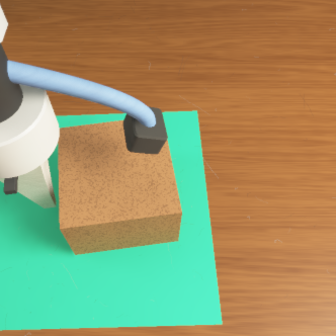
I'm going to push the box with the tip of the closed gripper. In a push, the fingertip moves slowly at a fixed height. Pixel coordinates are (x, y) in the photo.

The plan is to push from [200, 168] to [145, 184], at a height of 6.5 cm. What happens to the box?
It slides, and turns clockwise by about 10° (seen from above).
